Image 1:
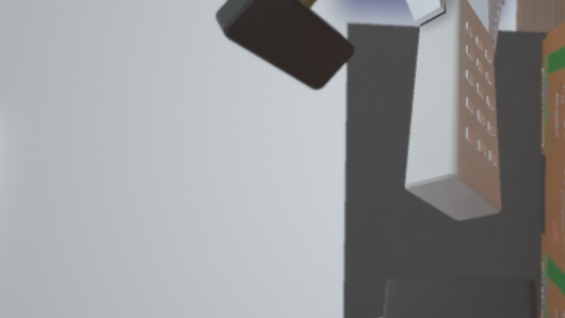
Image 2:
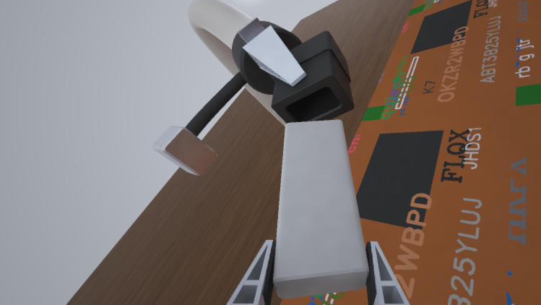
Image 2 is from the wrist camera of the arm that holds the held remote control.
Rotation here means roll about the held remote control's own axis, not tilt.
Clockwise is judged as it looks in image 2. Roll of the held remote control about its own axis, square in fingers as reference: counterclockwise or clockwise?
Counterclockwise
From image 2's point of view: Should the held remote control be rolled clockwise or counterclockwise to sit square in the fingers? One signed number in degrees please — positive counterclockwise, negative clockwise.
-3
